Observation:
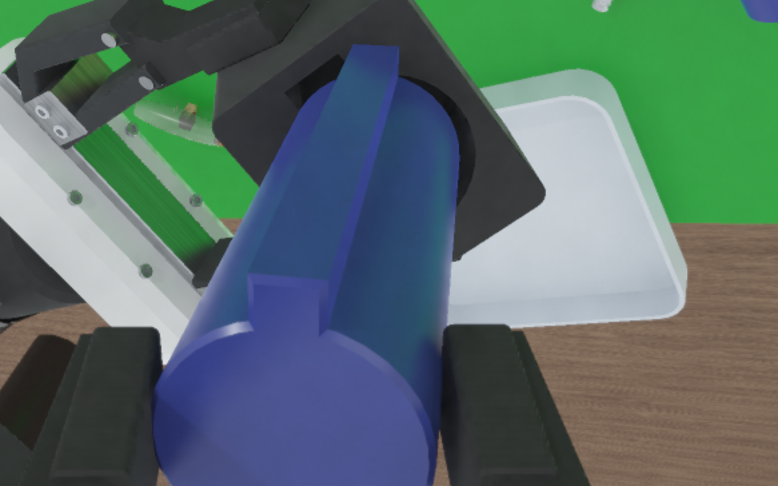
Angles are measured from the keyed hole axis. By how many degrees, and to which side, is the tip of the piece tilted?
12° to the right

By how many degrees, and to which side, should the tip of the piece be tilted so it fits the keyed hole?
12° to the left

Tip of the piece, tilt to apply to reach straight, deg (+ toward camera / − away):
5°

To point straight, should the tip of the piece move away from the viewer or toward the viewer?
toward

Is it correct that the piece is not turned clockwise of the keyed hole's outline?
No

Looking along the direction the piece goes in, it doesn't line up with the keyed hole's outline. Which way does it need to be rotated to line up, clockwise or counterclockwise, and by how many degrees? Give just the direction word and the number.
counterclockwise 37

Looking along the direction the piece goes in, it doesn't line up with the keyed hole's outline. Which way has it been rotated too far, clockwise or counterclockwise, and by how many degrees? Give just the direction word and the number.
clockwise 37

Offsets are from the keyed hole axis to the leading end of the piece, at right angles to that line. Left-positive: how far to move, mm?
-1.3 mm

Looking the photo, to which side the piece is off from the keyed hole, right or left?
Left

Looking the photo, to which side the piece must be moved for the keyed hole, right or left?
Right

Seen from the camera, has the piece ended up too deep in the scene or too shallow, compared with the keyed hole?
Too shallow

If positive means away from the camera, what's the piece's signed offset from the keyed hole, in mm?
-5.1 mm

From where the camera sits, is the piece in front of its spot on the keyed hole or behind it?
in front
